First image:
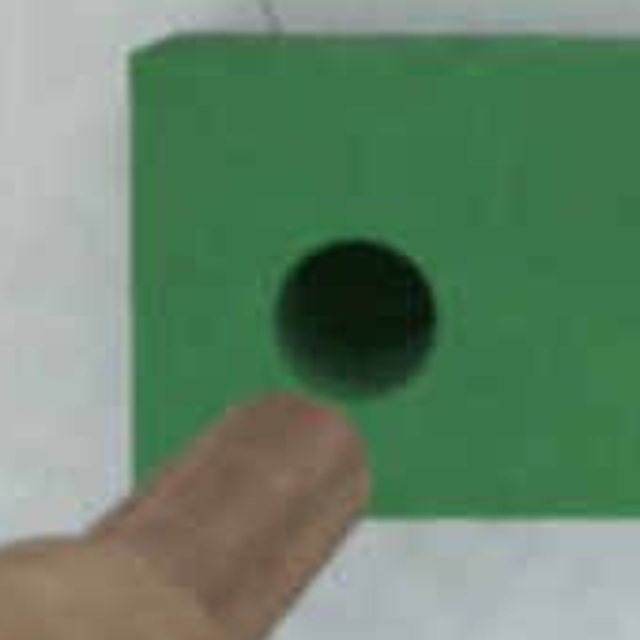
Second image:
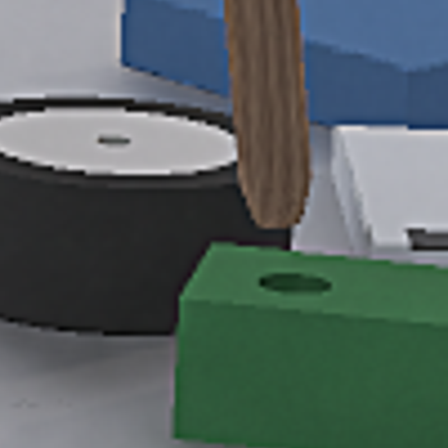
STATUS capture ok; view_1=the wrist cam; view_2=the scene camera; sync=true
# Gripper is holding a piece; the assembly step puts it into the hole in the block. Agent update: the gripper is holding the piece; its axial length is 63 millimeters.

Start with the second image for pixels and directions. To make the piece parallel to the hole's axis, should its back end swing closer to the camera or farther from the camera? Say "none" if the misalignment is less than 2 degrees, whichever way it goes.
none
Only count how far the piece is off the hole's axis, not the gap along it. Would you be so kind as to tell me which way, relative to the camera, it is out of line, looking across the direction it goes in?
Toward the camera
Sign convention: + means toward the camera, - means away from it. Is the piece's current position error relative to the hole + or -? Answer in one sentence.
The error is +.
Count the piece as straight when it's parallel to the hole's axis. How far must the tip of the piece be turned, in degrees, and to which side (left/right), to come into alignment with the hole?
8 degrees, left
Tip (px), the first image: (309, 450)
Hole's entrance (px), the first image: (355, 320)
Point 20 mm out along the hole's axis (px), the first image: (326, 391)
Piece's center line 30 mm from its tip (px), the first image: (145, 620)
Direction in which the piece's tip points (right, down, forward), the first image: [0.12, -0.10, 0.99]
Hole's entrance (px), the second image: (295, 283)
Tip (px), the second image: (279, 222)
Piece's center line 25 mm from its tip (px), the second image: (263, 26)
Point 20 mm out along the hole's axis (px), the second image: (305, 131)
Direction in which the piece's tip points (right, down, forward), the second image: [0.07, 0.92, 0.39]
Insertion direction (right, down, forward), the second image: [-0.07, 0.92, 0.39]
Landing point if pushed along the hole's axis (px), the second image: (274, 293)
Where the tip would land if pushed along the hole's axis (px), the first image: (324, 413)
